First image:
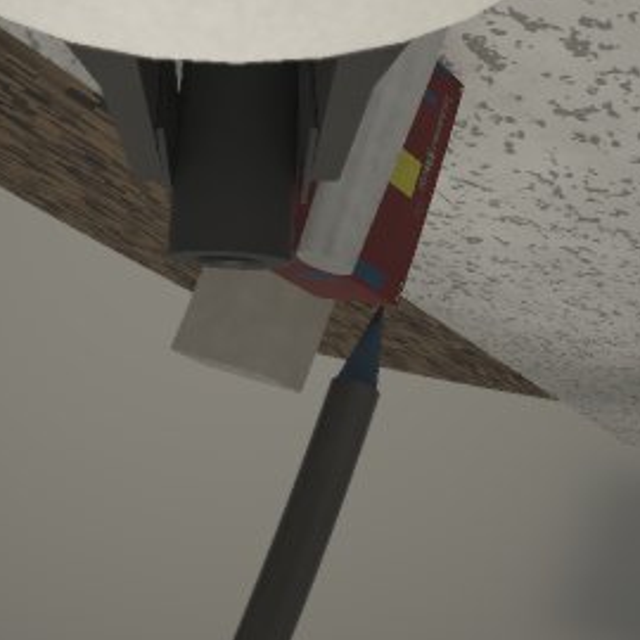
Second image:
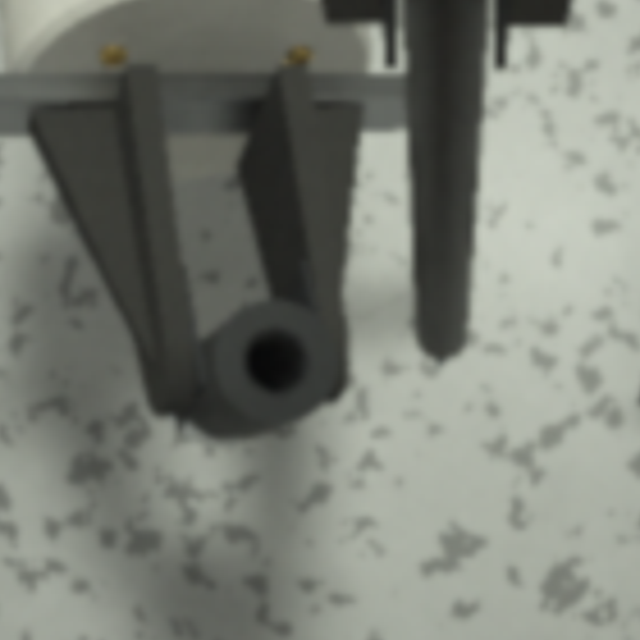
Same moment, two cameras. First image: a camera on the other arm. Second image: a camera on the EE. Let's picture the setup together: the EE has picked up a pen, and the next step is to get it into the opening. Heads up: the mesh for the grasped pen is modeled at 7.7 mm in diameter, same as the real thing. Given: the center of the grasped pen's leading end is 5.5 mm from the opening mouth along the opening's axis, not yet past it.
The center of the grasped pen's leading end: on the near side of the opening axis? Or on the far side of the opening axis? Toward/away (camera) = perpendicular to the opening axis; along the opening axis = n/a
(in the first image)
far side
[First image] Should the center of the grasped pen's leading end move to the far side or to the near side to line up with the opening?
near side
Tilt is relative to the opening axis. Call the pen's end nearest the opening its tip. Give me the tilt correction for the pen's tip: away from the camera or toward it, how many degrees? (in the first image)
Toward the camera, 14°
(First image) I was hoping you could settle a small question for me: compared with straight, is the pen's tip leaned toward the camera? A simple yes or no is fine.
No
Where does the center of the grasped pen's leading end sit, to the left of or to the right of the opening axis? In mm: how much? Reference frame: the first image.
23.7 mm right
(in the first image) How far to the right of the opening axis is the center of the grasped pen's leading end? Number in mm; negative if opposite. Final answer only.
23.7
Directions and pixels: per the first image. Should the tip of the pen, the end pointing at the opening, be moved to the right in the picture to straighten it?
No
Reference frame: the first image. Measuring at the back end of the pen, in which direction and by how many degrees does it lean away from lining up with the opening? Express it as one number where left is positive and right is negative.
+16°
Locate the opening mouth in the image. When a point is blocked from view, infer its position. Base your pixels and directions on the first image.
(229, 261)
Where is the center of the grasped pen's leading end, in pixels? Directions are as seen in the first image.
(382, 306)
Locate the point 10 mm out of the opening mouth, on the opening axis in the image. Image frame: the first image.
(225, 327)
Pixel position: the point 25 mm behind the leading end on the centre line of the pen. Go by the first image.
(330, 458)
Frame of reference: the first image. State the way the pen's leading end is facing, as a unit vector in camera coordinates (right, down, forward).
[0.35, -0.83, 0.43]
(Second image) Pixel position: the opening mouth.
(276, 361)
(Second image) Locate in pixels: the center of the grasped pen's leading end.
(441, 362)
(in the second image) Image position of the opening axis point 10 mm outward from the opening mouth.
(292, 352)
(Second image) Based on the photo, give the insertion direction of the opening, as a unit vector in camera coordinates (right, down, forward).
[-0.32, 0.36, 0.88]
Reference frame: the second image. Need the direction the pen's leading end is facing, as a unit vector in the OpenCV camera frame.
[0.01, 0.52, 0.85]
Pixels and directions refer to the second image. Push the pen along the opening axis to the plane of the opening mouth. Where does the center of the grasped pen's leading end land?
(429, 367)
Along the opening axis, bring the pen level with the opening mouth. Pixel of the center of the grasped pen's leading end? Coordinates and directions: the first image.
(382, 271)
